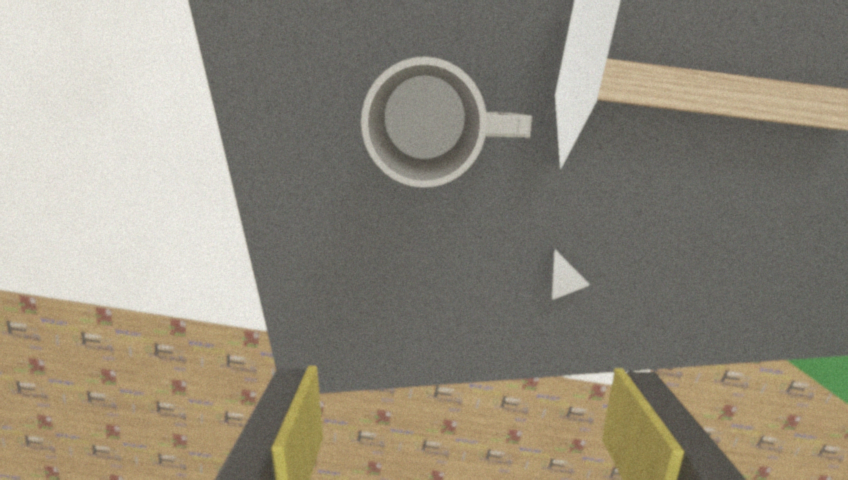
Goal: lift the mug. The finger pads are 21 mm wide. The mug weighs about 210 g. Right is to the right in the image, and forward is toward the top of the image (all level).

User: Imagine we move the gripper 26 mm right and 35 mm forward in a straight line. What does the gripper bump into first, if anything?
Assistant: Nothing
